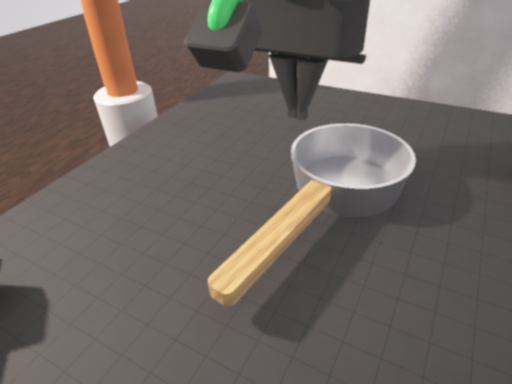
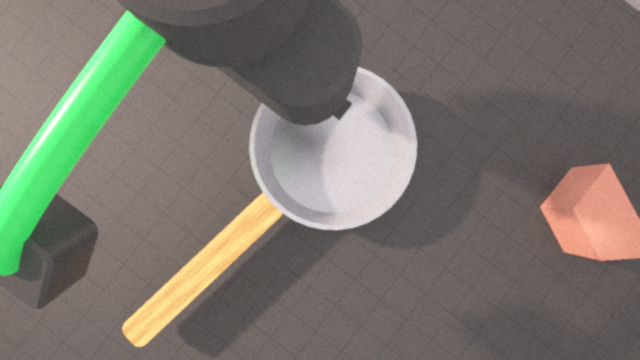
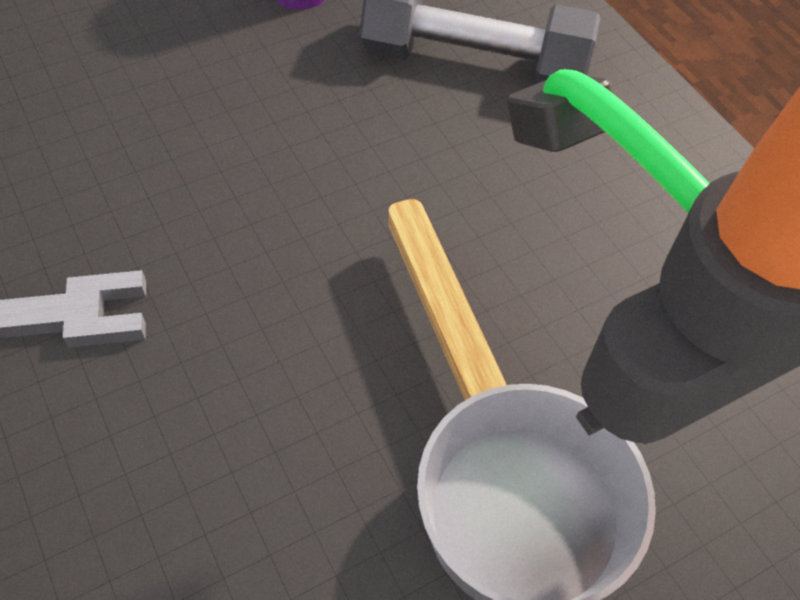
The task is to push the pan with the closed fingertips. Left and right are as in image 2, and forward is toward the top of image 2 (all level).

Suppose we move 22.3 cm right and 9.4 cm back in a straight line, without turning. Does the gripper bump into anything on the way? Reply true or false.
false
